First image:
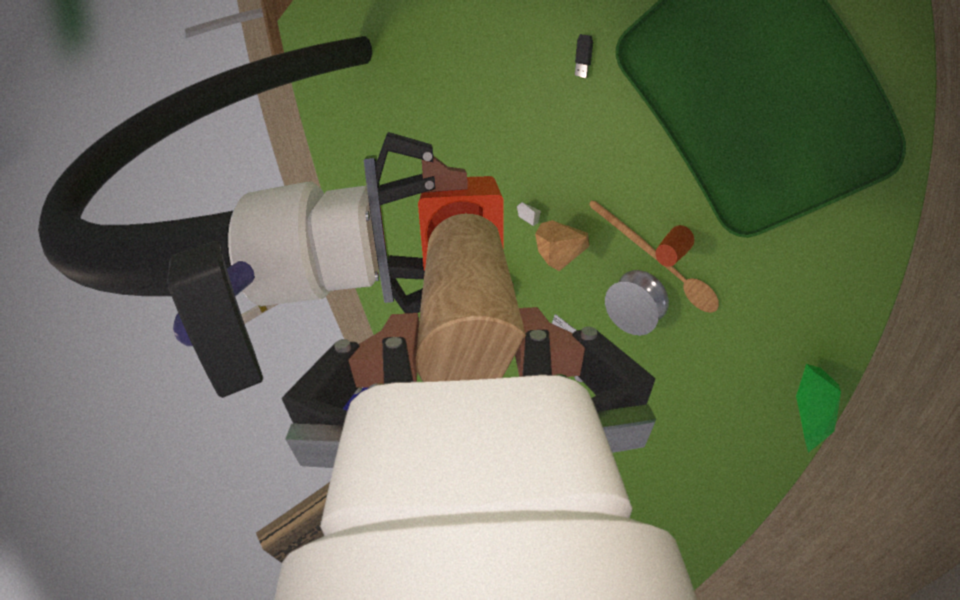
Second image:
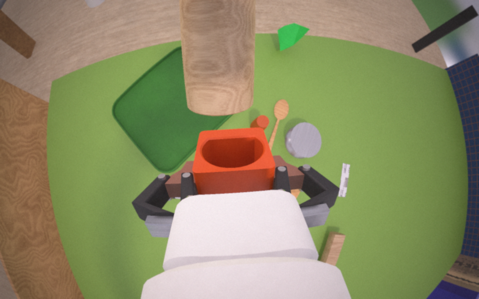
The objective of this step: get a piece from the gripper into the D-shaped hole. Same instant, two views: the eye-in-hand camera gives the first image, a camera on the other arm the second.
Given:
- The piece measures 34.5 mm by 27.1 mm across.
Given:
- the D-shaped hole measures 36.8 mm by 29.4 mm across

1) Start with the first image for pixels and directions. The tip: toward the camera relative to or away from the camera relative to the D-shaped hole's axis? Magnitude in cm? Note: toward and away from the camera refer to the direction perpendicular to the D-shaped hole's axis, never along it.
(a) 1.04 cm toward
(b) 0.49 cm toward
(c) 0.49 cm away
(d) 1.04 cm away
b

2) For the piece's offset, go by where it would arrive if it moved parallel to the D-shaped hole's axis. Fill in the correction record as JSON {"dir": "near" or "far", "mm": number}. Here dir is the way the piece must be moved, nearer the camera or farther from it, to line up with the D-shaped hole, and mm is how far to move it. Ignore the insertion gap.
{"dir": "far", "mm": 4.9}

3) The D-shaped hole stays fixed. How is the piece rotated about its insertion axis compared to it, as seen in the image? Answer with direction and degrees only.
clockwise 21 degrees

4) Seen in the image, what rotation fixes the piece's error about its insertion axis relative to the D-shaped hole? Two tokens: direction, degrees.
anticlockwise 21

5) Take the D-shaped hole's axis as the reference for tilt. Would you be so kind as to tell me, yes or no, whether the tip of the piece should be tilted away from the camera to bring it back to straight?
Yes

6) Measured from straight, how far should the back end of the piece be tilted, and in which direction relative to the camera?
2°, toward the camera
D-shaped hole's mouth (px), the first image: x=462, y=235
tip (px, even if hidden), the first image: x=466, y=248
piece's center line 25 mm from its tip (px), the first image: x=468, y=276
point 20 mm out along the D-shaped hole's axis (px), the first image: x=463, y=251
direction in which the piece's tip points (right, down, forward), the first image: [-0.07, -0.56, 0.83]
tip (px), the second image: x=220, y=102
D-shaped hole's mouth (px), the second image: x=232, y=146
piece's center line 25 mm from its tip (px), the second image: x=218, y=55
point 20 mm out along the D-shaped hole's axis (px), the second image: x=230, y=115
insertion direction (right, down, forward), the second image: [0.03, 0.82, 0.57]
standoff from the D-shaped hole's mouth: 2.74 cm
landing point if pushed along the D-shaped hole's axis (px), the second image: x=224, y=145
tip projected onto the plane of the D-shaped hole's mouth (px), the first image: x=464, y=226
